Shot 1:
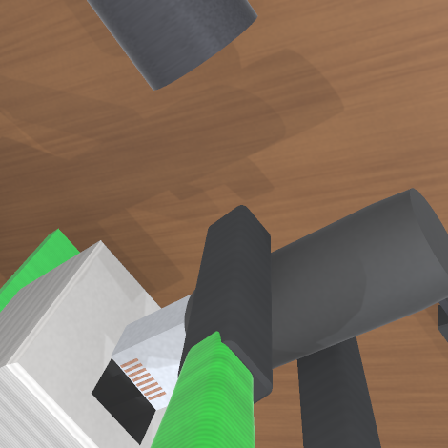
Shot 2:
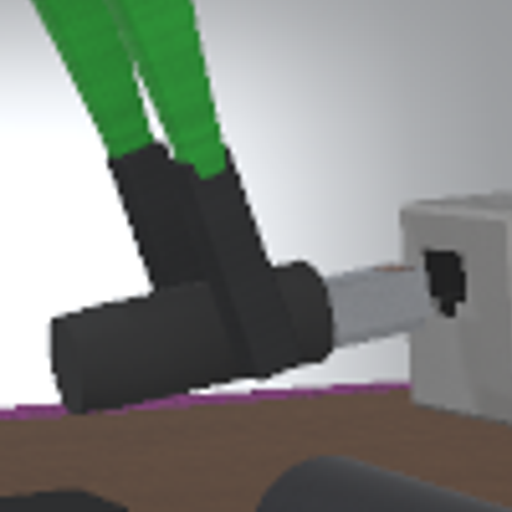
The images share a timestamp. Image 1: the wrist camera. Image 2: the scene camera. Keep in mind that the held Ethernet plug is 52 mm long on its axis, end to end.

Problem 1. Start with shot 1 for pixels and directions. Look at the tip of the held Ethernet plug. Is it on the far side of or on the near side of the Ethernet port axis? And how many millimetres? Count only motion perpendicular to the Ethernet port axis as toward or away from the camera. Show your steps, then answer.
Shot 1: tip at x=140, y=367, Ethernet port at x=125, y=400
Shot 2: tip at x=412, y=287, Ethernet port at x=444, y=275
Let g be the gap along the axis, d the offset away from shot 1's camera, and s the offset downward in shot 1
s ≈ -3.8 mm
In shot 1 it looks 3.4 mm out along the axis: 0.66 g + 0.75 d + 0.02 s = 3.4
In shot 2 it looks 1.2 mm across the axis (down is positive): 0.75 d - 0.66 s = 1.2
Solving: g = 7.2 mm, d = -1.7 mm
So: Near side, 1.7 mm
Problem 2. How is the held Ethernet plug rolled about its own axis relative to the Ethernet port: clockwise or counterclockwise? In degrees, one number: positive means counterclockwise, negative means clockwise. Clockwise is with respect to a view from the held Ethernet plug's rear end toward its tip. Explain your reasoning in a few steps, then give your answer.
Across its tip, its midline runs from x=117, y=340 to x=161, y=393
Matched to the Ethernet port, that would run from x=117, y=340 to x=161, y=393
So it's rolled about 0°
So: 0
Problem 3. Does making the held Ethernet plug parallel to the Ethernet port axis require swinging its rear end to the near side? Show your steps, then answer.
If it were straight, the held Ethernet plug would be seen about 43° from end-on
It's seen about 50° from end-on
Its rear end leans 50 - 43 = 7° to the far side, so its tip points to the near side
So: Yes
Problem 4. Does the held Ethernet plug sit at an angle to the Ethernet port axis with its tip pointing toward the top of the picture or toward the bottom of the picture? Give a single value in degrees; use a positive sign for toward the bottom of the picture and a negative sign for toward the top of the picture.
1
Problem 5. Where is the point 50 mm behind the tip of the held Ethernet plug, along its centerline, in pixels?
x=426, y=241
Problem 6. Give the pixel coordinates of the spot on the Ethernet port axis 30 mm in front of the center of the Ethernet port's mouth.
x=262, y=347
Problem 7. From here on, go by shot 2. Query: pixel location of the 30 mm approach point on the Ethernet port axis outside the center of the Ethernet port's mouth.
x=251, y=297
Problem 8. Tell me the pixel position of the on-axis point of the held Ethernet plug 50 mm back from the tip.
x=76, y=363
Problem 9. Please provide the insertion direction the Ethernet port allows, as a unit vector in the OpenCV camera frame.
[0.91, -0.04, 0.41]
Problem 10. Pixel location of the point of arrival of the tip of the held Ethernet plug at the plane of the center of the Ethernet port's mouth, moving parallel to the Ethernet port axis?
x=459, y=282
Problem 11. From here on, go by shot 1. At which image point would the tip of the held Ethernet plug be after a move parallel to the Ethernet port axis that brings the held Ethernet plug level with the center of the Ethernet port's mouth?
x=111, y=379
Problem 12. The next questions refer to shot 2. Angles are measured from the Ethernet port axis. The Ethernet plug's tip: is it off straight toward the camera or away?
Toward, by 4°.
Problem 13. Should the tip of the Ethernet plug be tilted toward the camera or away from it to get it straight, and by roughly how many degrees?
Away from the camera, 4°
